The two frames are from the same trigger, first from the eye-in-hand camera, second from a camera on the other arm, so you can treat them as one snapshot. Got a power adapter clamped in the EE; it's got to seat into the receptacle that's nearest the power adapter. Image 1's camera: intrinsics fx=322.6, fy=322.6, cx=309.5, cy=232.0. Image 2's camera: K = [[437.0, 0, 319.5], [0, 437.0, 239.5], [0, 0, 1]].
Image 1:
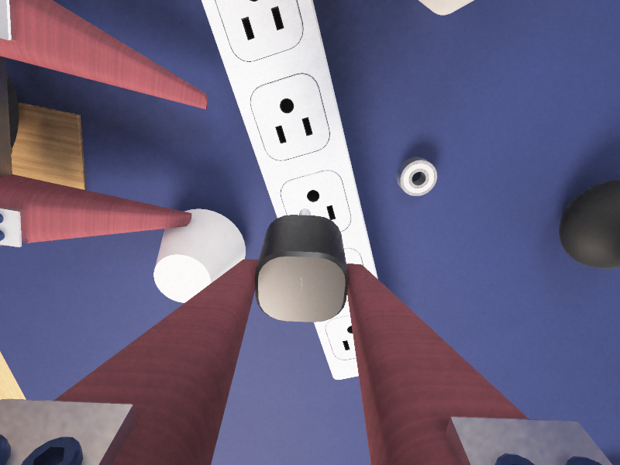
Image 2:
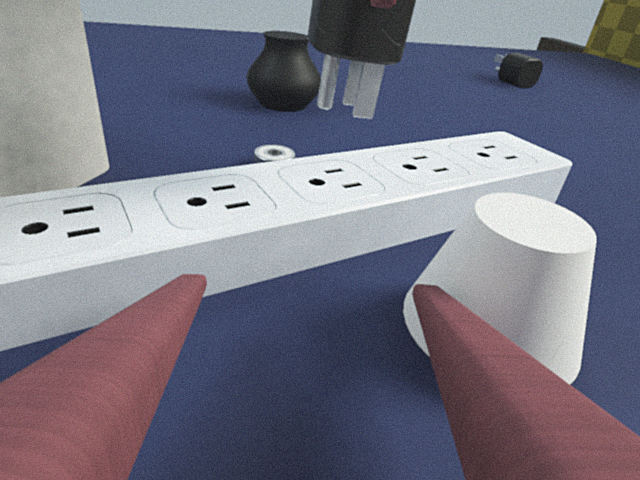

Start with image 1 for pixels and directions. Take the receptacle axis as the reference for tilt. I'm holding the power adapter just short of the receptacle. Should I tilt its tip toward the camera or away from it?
Away from the camera.
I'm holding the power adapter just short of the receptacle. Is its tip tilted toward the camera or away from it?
Toward the camera.
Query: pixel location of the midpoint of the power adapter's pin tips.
(304, 225)
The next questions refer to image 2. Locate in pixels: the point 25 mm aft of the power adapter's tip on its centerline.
(358, 24)
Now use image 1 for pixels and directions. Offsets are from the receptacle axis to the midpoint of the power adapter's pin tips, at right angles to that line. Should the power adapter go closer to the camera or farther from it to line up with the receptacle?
Farther
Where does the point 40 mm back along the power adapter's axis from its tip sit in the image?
(301, 282)
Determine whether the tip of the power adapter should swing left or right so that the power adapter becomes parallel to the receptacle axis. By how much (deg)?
0 degrees
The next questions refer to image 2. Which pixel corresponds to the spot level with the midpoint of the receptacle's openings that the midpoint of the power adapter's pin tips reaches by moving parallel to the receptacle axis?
(331, 186)
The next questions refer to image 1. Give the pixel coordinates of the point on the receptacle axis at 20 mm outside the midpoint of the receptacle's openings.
(316, 221)
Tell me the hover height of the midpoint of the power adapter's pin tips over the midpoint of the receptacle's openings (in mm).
27.6 mm
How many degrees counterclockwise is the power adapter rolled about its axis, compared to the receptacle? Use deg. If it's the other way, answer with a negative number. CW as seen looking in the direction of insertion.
-19
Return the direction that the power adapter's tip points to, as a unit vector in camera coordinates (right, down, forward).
[0.01, -0.46, 0.89]
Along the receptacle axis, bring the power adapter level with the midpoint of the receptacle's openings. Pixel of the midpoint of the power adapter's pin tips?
(305, 204)
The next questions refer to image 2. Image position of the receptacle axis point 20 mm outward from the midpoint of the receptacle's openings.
(337, 126)
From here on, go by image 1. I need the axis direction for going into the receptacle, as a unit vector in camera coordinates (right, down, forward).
[0.01, -0.40, 0.91]
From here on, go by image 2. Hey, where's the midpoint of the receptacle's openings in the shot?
(330, 179)
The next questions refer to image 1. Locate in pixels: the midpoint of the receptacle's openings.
(316, 206)
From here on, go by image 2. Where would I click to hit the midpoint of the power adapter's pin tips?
(341, 109)
